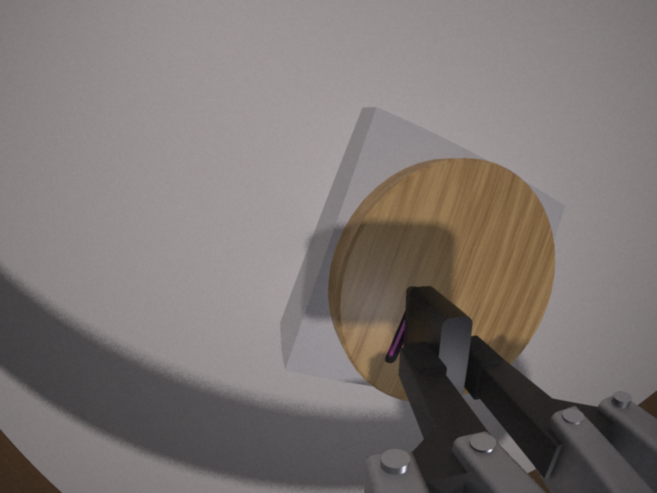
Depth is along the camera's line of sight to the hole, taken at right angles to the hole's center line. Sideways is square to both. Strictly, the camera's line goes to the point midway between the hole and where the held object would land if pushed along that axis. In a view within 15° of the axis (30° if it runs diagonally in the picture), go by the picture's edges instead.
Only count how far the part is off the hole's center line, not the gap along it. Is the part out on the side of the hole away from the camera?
No
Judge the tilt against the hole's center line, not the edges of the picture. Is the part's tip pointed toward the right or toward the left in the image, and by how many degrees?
Toward the right, 3°
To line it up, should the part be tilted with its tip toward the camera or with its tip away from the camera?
Tilt it 6° with its tip toward the camera.
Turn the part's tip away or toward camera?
toward
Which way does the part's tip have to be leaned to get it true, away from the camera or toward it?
Toward
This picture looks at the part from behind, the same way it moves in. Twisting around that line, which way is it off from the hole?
Counterclockwise.
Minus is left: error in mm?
5.4 mm
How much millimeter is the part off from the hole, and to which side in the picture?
5.4 mm to the right
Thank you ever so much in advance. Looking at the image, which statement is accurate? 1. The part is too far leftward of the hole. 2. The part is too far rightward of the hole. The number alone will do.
2
